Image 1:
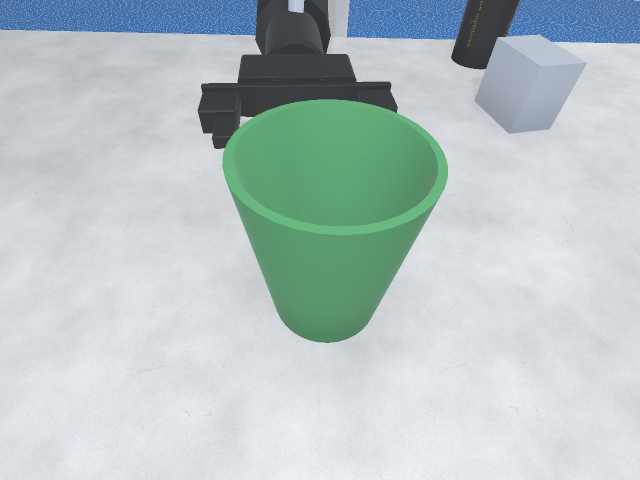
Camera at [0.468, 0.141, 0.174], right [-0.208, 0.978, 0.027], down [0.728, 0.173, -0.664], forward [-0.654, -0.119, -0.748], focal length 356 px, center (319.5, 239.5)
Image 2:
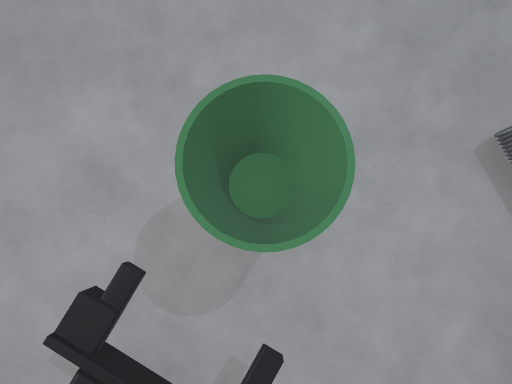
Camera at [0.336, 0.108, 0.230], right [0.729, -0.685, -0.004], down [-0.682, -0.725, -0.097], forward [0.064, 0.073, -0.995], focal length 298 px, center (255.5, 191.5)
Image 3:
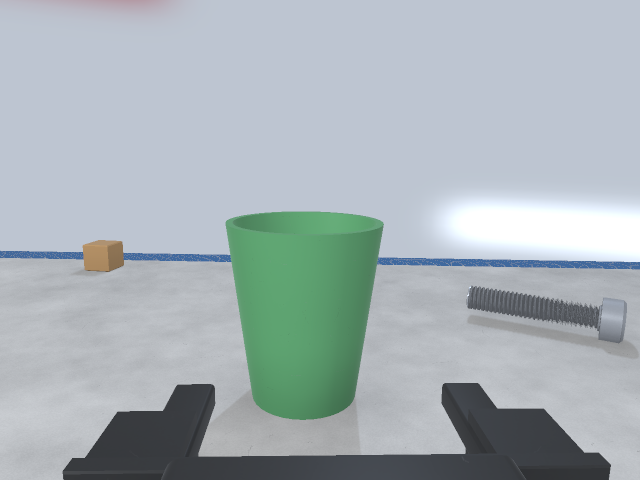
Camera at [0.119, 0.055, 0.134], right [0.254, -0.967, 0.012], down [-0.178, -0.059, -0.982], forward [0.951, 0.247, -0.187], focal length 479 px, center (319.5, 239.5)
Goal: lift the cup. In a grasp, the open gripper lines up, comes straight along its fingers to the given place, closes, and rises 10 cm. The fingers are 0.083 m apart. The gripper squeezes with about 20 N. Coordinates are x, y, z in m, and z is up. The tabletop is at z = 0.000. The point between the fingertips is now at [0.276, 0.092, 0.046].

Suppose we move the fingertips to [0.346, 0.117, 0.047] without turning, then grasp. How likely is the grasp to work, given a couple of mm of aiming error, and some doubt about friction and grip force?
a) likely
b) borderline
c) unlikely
b
